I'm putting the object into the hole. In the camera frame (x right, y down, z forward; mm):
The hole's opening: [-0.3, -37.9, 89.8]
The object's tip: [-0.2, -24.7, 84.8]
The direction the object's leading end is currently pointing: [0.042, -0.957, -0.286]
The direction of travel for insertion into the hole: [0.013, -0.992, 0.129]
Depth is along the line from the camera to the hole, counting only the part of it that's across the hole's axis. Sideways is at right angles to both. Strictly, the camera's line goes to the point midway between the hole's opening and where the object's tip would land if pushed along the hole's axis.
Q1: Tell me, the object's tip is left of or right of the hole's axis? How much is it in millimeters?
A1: 0 mm
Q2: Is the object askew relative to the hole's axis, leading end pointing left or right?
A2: Right
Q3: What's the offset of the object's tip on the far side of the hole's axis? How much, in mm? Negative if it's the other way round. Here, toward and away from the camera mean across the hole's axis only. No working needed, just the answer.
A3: -3
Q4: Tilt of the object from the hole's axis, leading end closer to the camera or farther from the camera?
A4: Closer
